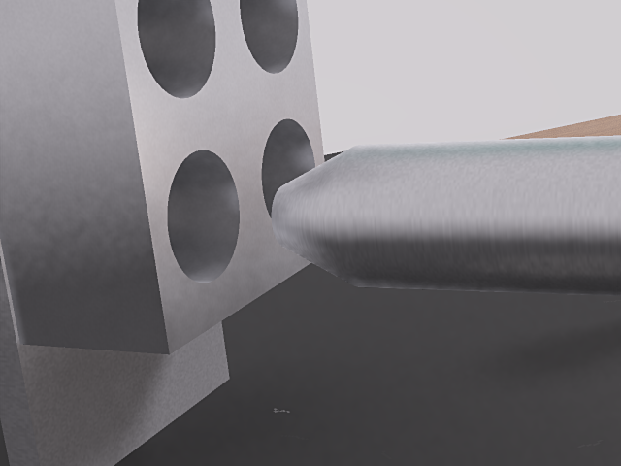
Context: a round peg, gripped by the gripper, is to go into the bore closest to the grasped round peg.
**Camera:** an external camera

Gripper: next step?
It's lined up and straight, so slide it straight in.
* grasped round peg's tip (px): (286, 216)
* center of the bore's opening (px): (205, 216)
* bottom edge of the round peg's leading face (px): (286, 247)
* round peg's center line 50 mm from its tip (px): (524, 215)
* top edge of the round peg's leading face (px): (286, 184)
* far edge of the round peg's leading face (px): (301, 216)
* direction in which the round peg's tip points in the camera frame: [-0.89, -0.01, 0.46]
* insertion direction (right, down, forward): [-0.89, -0.01, 0.45]
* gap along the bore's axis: 20.0 mm
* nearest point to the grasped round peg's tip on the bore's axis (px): (286, 216)
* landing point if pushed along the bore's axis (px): (205, 216)
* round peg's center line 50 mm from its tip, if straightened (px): (524, 215)
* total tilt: 0°
